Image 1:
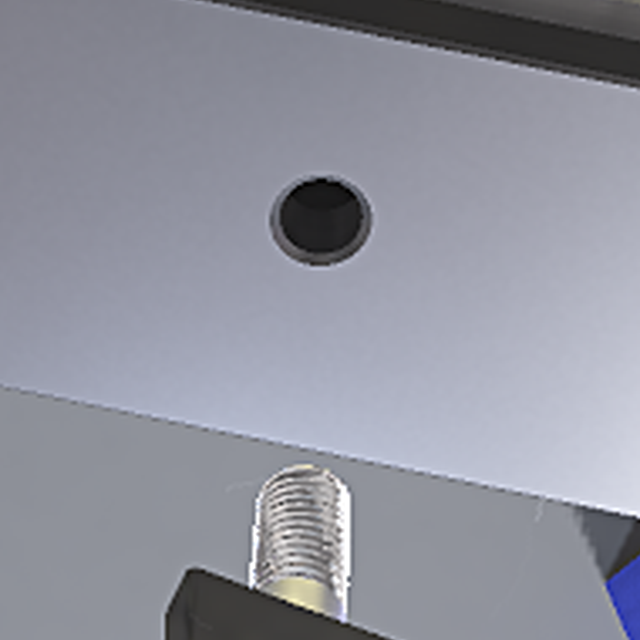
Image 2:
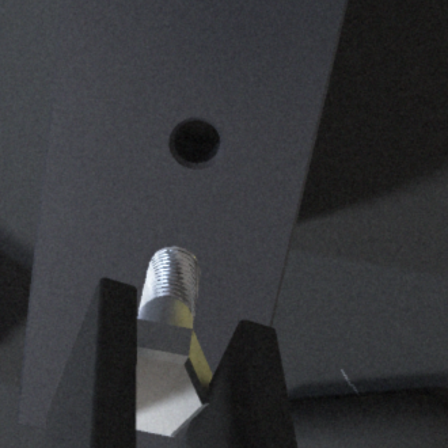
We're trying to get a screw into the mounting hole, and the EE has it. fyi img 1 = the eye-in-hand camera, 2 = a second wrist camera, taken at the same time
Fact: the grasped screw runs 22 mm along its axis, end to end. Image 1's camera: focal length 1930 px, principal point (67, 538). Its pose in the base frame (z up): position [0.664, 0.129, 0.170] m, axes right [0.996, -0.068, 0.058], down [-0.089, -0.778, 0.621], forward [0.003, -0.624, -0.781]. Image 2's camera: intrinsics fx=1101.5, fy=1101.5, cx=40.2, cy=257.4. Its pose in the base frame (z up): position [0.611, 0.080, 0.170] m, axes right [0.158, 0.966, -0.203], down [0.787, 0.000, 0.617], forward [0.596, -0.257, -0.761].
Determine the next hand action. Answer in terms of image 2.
It's lined up and straight, so push it straight in.

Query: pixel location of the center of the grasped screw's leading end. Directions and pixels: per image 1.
(304, 500)

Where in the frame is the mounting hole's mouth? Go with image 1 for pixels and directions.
(320, 221)

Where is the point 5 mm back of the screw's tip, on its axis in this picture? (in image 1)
(300, 556)

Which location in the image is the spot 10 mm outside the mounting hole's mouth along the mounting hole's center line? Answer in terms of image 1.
(316, 294)

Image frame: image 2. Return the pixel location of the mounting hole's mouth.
(196, 143)

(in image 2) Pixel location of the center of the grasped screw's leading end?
(174, 268)

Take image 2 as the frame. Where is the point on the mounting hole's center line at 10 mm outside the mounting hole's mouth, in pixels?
(191, 176)

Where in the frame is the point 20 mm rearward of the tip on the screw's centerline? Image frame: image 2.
(154, 383)

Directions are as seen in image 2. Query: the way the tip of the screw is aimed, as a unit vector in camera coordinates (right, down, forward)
[0.19, -0.45, 0.87]

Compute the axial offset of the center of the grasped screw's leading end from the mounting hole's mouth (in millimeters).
32.4 mm

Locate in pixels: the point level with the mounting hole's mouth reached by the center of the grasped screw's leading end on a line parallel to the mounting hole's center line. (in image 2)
(196, 143)

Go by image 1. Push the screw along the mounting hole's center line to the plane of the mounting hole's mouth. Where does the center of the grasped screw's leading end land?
(320, 221)

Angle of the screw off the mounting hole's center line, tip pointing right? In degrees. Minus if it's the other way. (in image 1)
0
